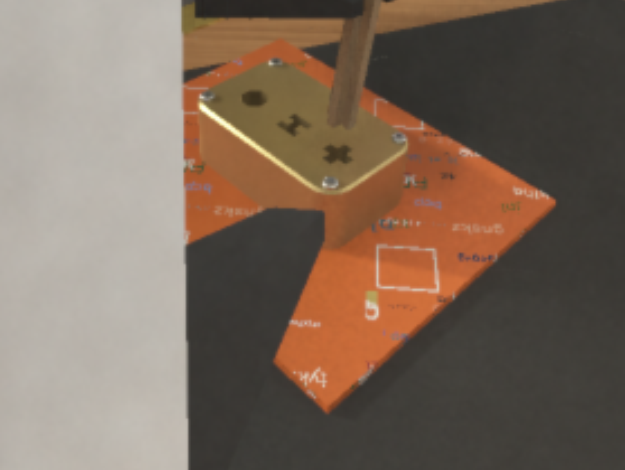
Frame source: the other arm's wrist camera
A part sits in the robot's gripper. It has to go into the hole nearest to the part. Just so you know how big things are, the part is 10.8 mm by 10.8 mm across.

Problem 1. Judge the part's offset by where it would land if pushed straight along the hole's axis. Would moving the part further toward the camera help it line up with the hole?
Yes

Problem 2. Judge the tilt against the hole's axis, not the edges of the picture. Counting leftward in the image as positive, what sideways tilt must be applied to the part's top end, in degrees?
5°

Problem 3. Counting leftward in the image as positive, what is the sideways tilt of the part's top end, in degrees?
-5°

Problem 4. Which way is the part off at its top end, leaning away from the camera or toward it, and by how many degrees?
Toward the camera, 4°

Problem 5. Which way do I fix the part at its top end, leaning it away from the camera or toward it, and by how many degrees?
Away from the camera, 4°
